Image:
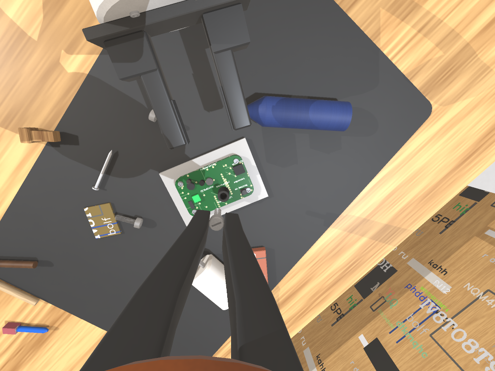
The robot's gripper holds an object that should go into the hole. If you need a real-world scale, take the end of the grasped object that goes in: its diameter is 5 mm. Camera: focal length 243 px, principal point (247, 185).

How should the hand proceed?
Move the object 3 mm to the right. Then guide it straight in.
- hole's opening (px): (223, 196)
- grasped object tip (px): (217, 210)
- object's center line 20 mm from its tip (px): (216, 222)
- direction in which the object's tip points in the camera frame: [-0.08, -0.27, 0.96]
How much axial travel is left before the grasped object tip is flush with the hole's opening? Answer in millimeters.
Unclear from this far: probably 29 to 51 mm. A closer look would settle it.
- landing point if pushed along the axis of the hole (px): (219, 196)
